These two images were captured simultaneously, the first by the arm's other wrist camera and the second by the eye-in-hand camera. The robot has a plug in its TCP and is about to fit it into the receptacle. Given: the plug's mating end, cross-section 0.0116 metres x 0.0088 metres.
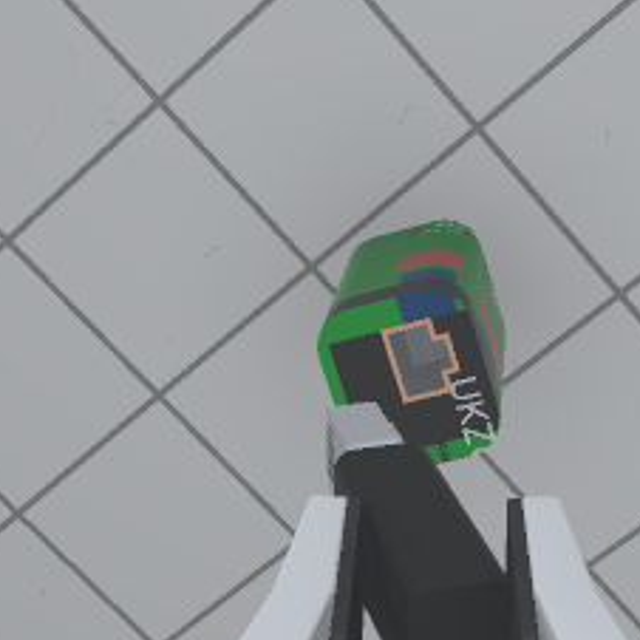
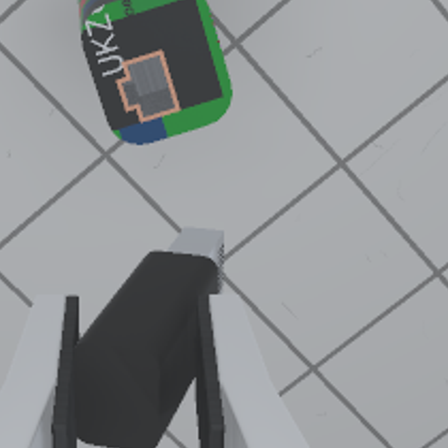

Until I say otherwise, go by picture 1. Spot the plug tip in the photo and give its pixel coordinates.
x=351, y=443
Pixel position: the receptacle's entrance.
x=417, y=361
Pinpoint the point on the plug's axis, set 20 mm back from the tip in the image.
x=391, y=516
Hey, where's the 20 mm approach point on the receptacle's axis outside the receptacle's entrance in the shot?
x=407, y=405
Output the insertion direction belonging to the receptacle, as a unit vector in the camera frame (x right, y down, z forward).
[0.07, -0.37, 0.93]
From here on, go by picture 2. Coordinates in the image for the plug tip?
x=204, y=261
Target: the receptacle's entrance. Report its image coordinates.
x=151, y=86
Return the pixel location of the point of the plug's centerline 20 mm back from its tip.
x=172, y=309
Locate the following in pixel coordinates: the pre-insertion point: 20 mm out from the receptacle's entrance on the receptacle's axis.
x=159, y=116
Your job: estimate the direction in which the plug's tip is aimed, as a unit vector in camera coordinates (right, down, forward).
[0.30, -0.31, 0.90]
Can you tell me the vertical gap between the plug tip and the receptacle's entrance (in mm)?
61.0
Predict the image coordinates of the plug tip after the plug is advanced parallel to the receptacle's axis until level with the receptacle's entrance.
x=170, y=138
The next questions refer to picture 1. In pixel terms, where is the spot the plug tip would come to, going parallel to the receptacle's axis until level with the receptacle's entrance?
x=393, y=296
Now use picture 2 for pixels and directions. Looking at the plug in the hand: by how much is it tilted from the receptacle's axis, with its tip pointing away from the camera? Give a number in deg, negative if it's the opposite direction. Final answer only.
9
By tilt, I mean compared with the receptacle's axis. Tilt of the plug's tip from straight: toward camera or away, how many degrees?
Away, 9°
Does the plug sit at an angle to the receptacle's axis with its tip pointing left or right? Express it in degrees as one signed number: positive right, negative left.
19
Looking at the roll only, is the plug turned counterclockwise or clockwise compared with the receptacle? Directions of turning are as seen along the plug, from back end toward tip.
clockwise
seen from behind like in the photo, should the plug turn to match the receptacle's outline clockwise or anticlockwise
anticlockwise
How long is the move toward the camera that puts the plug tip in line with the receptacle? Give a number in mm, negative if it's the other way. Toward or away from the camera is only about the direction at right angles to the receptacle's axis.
12.3
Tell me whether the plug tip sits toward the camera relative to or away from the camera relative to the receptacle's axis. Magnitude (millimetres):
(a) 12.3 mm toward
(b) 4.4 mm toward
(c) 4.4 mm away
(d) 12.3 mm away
d
